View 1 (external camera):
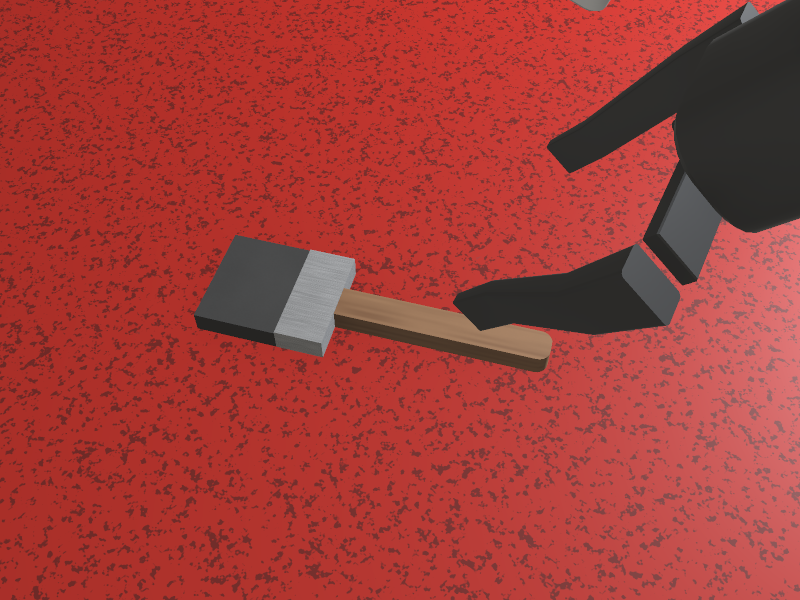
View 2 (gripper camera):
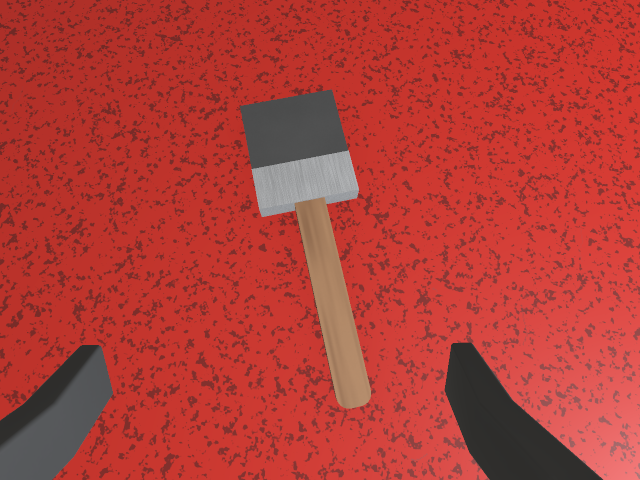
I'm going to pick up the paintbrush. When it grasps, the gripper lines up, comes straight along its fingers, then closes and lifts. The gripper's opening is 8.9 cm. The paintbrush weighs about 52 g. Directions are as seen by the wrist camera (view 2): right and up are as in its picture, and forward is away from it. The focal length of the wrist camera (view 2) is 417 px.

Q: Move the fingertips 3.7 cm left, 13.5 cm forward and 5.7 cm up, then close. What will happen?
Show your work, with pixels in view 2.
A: Open fingertips: (161, 201) and (314, 200)
Their height above the table: 0.9 cm
Way in: a finger hits the paintbrush at (315, 218).
Answer: A finger hits the paintbrush on the way in.

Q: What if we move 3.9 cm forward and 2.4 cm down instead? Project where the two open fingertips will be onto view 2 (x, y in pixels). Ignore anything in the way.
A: (163, 403) and (414, 401)

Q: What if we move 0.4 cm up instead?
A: (107, 355) and (447, 353)

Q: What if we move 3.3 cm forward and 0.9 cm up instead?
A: (156, 314) and (418, 312)

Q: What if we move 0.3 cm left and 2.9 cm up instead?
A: (96, 259) and (436, 257)

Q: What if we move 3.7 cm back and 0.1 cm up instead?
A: (0, 432) and (511, 428)
